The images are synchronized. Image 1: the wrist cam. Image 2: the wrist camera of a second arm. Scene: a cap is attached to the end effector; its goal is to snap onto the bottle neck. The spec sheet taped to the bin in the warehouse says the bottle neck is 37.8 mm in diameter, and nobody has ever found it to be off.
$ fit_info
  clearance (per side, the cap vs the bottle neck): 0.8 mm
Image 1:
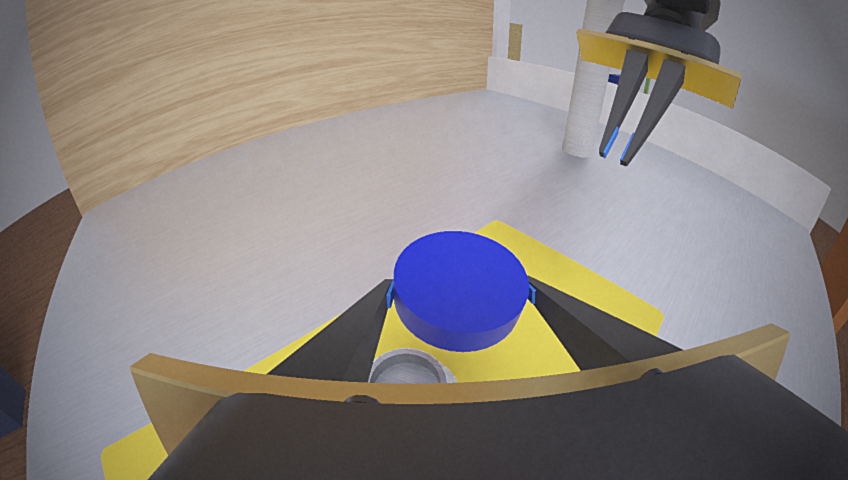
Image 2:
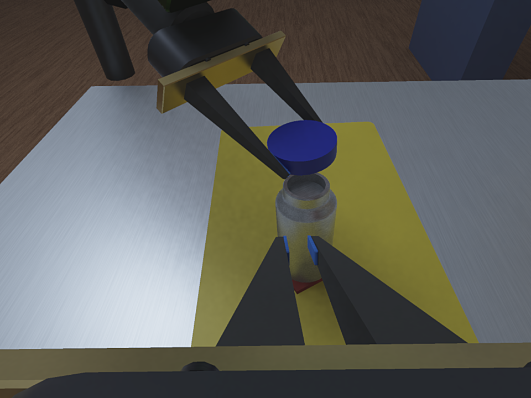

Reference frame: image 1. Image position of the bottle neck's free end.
[404, 383]
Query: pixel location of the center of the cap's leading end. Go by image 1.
[458, 296]
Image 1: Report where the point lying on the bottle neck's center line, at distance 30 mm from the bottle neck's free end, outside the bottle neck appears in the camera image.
[398, 350]
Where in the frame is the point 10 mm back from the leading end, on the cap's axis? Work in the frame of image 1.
[462, 277]
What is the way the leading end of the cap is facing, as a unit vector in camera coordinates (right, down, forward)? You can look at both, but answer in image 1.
[-0.06, 0.75, 0.66]
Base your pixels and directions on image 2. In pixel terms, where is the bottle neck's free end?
[306, 184]
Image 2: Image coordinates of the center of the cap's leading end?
[302, 153]
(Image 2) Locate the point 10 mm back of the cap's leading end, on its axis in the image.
[301, 140]
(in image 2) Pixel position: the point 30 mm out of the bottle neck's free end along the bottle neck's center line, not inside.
[306, 153]
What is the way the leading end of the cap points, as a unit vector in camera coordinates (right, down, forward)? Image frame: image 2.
[0.13, 0.69, 0.71]
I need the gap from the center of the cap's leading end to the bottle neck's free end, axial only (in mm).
45.8 mm
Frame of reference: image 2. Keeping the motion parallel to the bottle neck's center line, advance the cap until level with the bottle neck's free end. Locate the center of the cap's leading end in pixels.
[301, 204]
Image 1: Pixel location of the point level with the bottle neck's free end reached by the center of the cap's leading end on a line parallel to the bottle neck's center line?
[452, 360]
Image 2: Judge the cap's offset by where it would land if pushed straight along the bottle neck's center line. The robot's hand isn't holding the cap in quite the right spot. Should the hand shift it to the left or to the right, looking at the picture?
It should shift it to the right.
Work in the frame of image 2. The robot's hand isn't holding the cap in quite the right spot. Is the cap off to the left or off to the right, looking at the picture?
It's off to the left.
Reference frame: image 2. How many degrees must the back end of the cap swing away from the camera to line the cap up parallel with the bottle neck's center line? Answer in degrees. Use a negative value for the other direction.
4
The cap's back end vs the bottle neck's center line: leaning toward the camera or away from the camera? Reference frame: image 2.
toward
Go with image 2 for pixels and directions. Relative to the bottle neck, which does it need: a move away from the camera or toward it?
away
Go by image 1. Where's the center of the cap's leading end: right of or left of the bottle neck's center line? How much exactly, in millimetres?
right, 21.4 mm
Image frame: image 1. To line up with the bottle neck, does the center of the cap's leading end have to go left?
yes
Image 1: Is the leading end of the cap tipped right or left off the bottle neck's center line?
left
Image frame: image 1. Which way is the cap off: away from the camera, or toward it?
away
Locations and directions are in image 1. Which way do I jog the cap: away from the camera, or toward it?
toward
